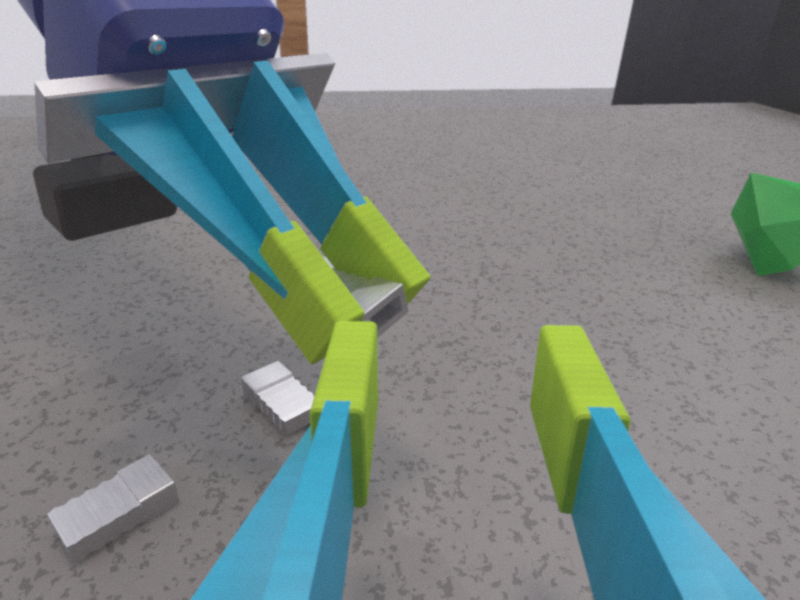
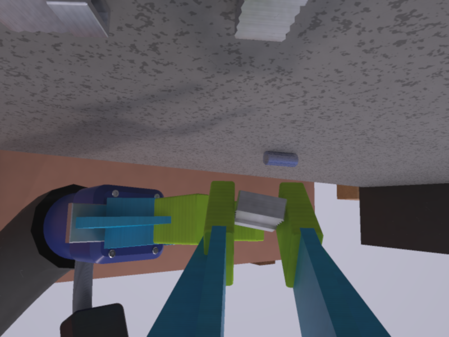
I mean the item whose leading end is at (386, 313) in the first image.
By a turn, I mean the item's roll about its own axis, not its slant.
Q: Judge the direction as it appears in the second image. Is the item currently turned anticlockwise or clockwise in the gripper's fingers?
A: Clockwise
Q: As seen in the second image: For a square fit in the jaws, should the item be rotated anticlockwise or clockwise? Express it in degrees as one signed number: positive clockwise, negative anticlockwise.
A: -10
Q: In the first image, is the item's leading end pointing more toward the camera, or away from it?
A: Toward
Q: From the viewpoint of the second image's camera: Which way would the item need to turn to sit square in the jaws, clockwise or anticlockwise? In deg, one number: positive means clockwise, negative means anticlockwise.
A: -10
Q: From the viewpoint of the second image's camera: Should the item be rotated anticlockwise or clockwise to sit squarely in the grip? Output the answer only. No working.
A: Anticlockwise
